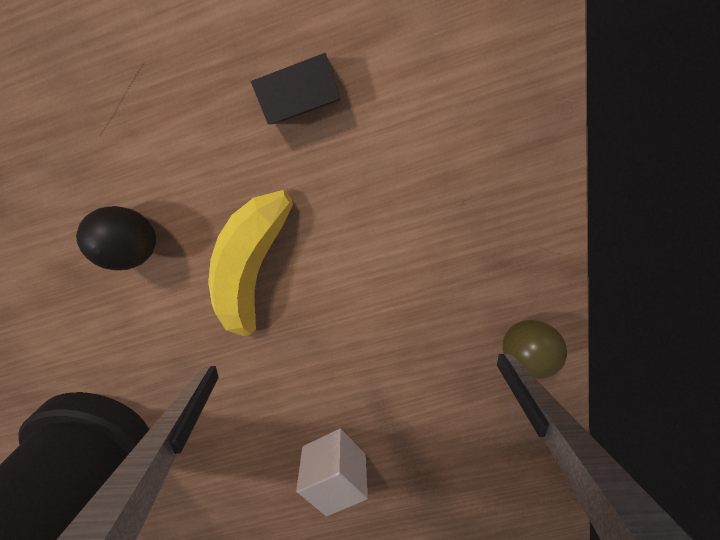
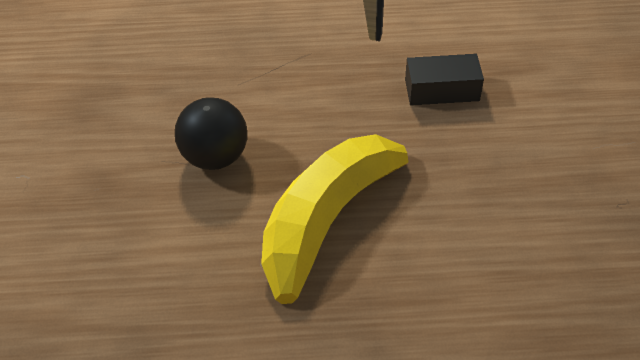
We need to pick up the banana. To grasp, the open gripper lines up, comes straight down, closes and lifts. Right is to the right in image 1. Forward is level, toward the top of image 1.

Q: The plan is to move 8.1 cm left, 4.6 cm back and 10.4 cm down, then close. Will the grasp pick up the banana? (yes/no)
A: yes

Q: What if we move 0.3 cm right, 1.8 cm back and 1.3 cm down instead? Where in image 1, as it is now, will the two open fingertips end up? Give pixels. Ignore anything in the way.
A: (246, 381) and (484, 371)

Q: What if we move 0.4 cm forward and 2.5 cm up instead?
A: (181, 424) and (537, 408)
